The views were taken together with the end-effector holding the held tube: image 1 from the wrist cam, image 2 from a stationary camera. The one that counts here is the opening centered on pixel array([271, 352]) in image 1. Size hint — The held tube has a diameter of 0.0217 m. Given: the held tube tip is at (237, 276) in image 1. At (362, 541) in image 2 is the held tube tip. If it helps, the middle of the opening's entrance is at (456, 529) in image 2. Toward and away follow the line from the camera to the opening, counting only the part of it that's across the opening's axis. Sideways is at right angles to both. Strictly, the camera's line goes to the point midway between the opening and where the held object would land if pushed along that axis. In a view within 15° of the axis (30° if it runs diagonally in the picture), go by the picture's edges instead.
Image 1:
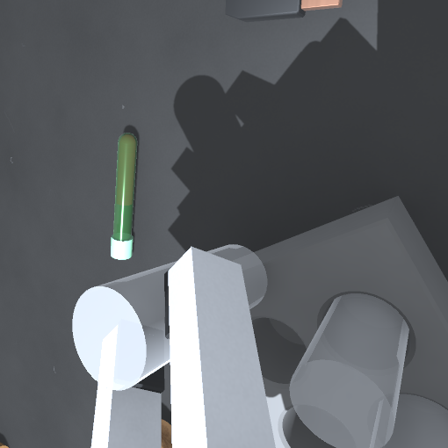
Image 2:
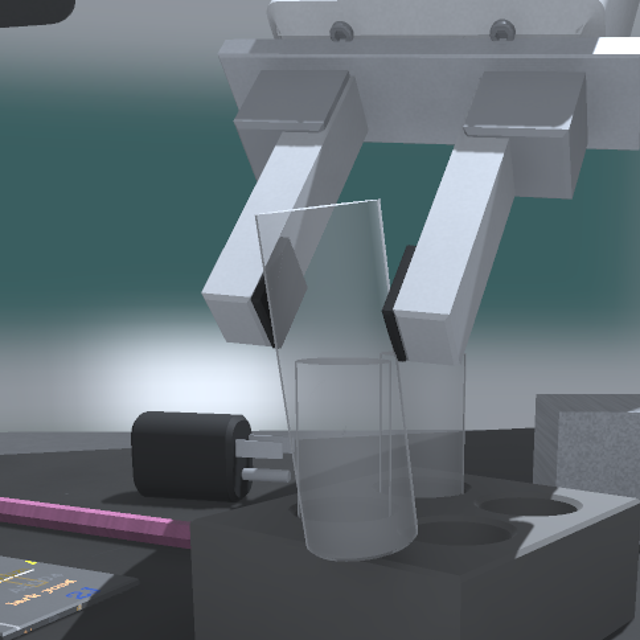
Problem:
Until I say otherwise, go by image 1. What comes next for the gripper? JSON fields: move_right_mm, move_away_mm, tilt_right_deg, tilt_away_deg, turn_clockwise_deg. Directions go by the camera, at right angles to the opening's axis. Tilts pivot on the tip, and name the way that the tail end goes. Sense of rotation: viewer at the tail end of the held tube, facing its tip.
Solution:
{"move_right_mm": 23.8, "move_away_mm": 15.4, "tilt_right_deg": 7, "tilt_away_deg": 6, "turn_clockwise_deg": 0}
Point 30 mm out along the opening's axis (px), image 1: (234, 407)
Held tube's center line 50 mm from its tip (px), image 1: (142, 320)
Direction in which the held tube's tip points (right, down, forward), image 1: [0.60, -0.03, 0.80]
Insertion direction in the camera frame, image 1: [0.57, -0.18, 0.80]
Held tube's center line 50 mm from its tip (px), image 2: (326, 277)
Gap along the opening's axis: 2.8 mm
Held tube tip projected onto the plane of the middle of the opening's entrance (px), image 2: (362, 555)
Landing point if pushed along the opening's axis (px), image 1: (240, 273)
